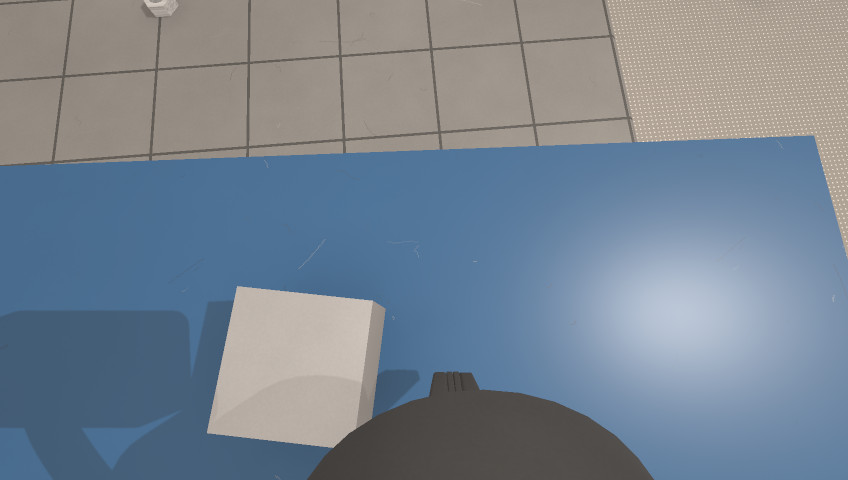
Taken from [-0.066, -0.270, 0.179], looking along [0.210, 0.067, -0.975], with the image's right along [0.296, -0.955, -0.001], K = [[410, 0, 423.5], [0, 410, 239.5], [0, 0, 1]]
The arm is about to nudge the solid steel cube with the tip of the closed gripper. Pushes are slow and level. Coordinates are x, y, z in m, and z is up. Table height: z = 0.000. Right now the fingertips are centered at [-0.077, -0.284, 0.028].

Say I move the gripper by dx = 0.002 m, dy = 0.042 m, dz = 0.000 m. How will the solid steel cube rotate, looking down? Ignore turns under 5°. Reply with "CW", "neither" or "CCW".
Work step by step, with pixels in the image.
The push goes from [452, 377] to [341, 334].
In the image, it goes mostly left.
The center of mass is at [311, 360]. Projected to the push's height, it's at [307, 361].
The push's line passes above the center of mass.
Pushing left, above the center of mass, turns it counterclockwise.
Answer: CCW

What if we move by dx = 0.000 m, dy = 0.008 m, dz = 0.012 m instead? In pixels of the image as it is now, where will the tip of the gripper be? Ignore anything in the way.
[430, 372]

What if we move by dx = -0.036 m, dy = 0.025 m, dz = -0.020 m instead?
[359, 445]

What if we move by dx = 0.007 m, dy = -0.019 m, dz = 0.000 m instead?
[510, 374]
